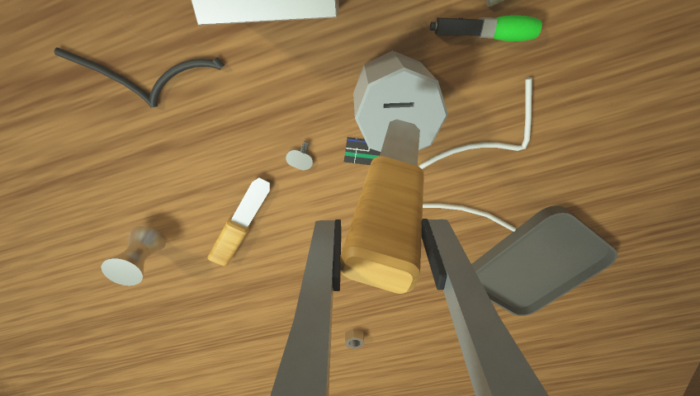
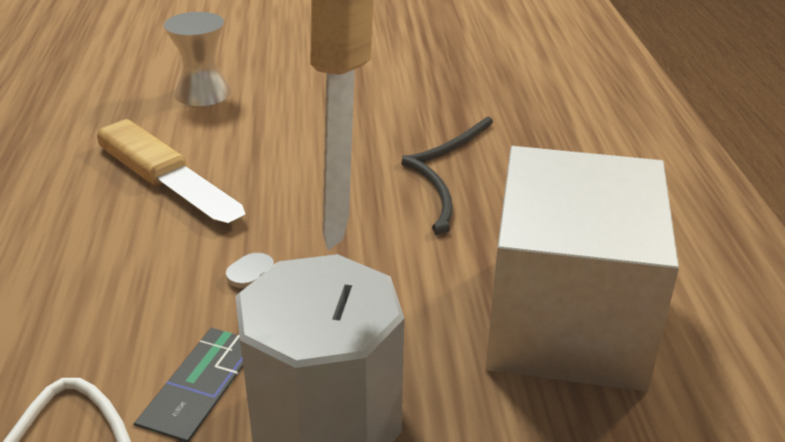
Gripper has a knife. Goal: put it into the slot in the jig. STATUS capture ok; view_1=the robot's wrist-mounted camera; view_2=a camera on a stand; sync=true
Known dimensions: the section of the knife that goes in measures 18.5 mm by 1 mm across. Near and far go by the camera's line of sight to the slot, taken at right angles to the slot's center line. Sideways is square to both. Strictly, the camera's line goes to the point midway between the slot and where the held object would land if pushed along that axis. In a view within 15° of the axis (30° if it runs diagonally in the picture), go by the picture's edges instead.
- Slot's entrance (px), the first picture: (398, 105)
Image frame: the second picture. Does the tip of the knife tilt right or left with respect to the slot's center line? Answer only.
Left
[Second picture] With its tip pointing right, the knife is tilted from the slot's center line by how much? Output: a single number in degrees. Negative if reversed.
-3
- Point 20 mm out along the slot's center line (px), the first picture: (403, 115)
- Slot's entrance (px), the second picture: (342, 302)
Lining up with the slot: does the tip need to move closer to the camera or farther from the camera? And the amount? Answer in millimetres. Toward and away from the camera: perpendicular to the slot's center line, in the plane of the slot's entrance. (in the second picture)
0.0 mm
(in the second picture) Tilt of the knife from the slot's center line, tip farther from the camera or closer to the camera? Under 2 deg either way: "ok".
Closer
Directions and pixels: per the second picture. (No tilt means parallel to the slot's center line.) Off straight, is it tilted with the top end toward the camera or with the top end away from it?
Top away
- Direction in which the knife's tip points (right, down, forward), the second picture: [-0.05, 0.92, 0.39]
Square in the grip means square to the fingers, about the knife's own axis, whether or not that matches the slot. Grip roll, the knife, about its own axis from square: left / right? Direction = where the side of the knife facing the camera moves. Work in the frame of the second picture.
Left
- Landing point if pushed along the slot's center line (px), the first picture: (399, 107)
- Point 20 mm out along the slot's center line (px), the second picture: (341, 259)
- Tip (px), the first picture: (405, 121)
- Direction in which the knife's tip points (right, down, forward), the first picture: [0.20, -0.55, 0.81]
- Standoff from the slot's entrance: 26.7 mm
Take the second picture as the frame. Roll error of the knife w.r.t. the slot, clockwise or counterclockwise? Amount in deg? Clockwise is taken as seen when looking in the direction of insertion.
14 deg clockwise
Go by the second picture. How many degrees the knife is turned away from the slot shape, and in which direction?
14° clockwise
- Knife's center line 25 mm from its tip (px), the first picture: (402, 138)
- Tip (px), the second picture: (335, 244)
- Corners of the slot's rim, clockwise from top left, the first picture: (383, 103), (414, 102), (414, 106), (383, 108)
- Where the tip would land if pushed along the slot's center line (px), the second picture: (337, 302)
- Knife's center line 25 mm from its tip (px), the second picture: (337, 178)
